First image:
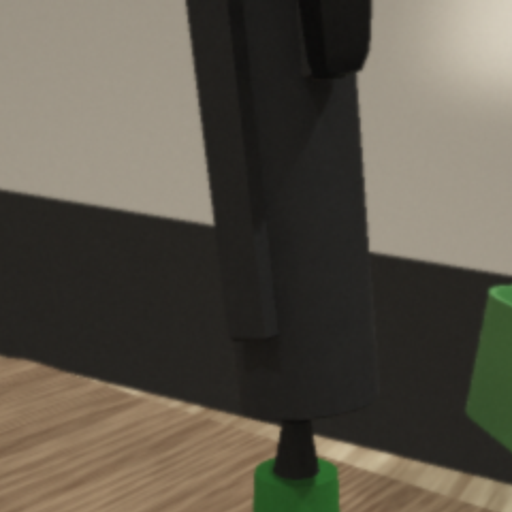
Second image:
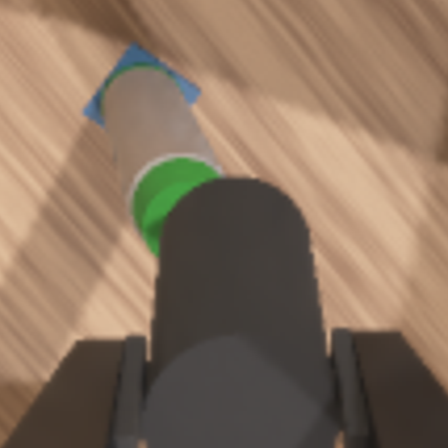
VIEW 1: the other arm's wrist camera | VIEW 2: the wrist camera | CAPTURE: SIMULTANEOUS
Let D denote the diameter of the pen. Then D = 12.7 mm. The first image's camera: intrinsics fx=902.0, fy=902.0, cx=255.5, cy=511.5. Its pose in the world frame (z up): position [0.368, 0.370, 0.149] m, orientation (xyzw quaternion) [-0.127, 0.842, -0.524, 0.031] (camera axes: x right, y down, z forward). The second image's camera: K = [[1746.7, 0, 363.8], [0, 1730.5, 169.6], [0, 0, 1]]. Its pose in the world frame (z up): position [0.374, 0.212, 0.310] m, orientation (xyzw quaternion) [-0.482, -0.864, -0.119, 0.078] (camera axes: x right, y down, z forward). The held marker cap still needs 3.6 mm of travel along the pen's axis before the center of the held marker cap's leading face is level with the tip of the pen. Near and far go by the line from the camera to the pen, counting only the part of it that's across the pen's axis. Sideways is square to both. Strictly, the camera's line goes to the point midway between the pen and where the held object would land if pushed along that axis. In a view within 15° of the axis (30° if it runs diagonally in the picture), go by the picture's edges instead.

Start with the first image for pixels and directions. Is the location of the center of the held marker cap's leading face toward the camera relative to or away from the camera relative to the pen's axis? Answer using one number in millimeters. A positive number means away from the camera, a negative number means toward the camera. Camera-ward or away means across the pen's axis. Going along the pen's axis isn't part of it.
-4
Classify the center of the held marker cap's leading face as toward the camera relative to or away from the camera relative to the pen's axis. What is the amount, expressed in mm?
Toward, 4 mm
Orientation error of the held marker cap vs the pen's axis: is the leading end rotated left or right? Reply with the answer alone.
Right
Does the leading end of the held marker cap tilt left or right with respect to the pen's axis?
Right
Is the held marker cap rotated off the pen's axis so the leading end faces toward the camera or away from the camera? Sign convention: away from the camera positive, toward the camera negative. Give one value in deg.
-4
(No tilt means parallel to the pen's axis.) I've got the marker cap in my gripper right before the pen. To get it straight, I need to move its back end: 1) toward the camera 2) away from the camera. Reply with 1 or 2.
1
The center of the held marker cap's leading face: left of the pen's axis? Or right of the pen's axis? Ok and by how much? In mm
Right, 2 mm
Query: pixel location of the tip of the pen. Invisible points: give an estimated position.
(296, 418)
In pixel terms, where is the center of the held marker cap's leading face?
(309, 402)
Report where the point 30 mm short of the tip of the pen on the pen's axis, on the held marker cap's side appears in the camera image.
(297, 179)
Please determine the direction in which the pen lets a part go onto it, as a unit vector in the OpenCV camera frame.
[0.02, 0.91, 0.42]
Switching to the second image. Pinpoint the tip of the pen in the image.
(195, 241)
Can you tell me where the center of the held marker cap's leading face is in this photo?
(235, 246)
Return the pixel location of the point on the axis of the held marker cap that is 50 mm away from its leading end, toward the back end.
(241, 425)
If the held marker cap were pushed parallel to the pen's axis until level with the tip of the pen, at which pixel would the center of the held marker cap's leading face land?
(231, 239)
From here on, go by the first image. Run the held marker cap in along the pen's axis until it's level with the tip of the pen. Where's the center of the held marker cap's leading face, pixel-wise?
(309, 429)
